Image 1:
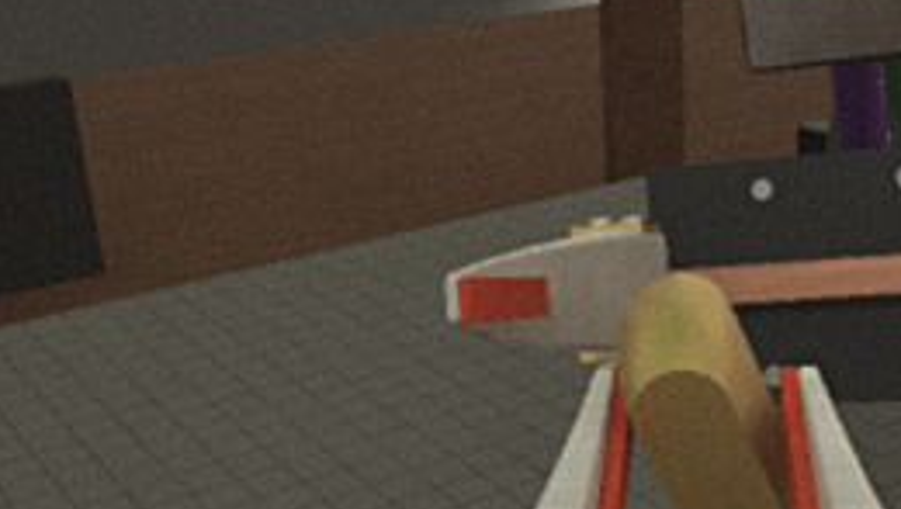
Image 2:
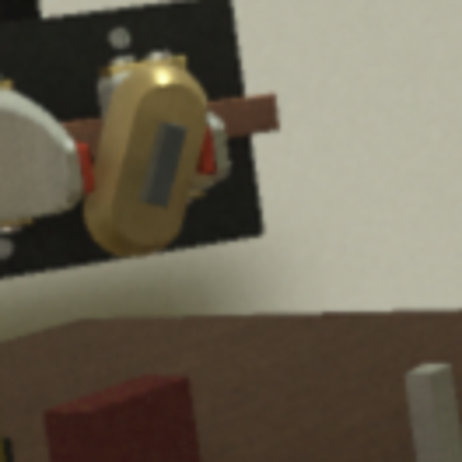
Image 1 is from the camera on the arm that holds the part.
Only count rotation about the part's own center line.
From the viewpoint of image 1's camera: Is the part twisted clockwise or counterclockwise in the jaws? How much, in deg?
counterclockwise, 23°

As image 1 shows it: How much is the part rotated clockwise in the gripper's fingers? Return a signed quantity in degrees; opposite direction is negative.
-23

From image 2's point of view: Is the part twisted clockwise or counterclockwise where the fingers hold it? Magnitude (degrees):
clockwise, 23°

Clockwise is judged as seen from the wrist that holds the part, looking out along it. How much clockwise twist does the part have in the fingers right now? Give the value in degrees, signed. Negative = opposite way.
-23
